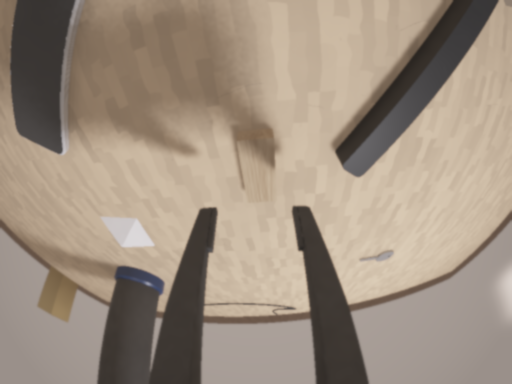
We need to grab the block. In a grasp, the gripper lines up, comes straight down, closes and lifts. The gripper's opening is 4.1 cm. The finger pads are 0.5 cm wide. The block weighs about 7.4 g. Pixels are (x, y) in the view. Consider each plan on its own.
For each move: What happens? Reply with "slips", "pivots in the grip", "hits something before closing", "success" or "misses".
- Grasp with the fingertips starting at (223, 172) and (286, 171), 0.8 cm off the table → success
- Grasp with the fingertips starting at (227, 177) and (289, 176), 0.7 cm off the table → success
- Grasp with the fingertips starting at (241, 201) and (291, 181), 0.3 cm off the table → slips
